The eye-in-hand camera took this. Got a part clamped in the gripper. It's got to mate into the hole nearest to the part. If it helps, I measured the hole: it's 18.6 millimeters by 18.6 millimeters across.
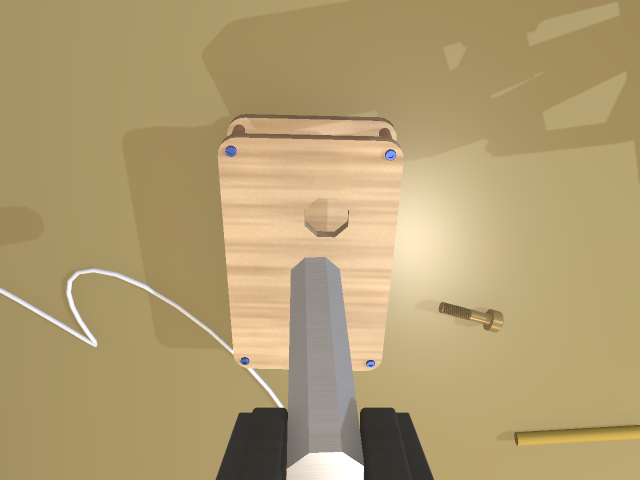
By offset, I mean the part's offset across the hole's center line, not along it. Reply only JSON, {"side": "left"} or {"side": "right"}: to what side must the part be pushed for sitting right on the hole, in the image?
{"side": "right"}

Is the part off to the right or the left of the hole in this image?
The left

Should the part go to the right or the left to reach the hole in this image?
The right

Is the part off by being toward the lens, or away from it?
Toward the lens, 6 mm.

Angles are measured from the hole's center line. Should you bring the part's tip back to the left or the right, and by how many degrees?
The right, 2°

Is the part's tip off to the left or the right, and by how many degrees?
The left, 2°
